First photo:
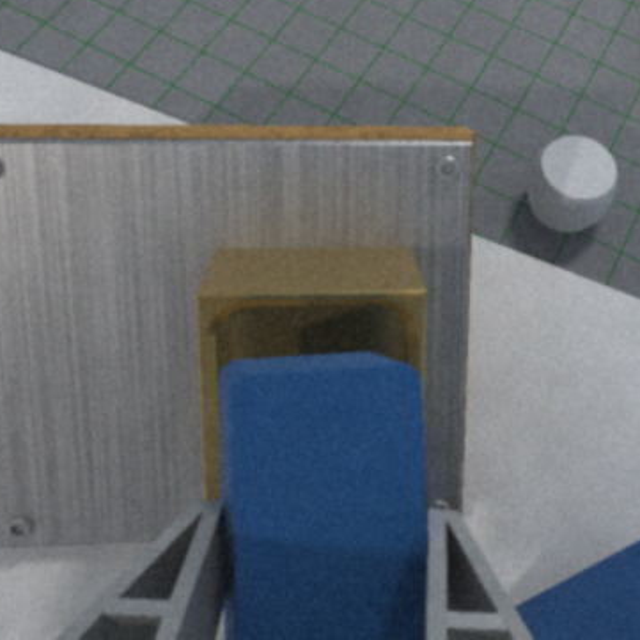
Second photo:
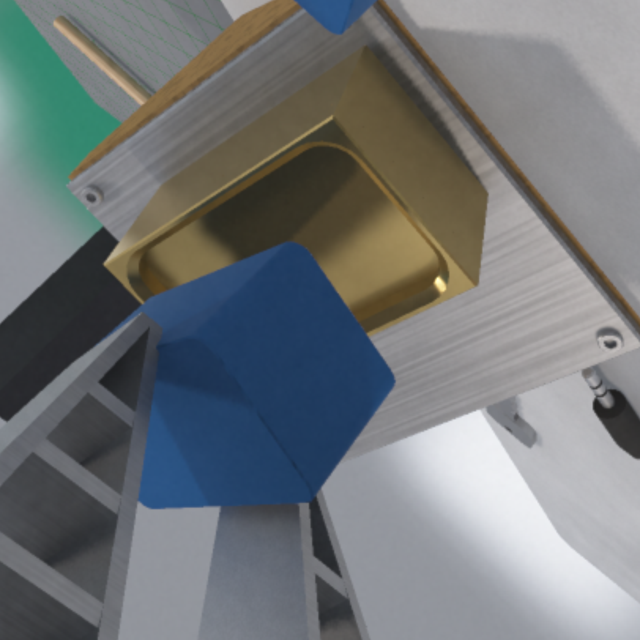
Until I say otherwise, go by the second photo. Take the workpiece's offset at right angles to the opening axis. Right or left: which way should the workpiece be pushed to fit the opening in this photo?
It should be pushed to the left.
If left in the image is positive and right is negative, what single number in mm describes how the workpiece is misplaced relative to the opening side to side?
-1.3 mm
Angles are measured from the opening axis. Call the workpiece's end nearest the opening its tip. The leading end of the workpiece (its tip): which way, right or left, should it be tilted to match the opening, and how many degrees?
Left, 17°
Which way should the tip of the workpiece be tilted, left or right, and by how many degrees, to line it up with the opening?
Left, 17 degrees
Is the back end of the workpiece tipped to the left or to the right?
left
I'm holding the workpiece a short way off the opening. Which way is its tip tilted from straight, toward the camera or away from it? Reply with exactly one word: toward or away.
toward
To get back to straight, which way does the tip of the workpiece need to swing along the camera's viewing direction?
Away from the camera
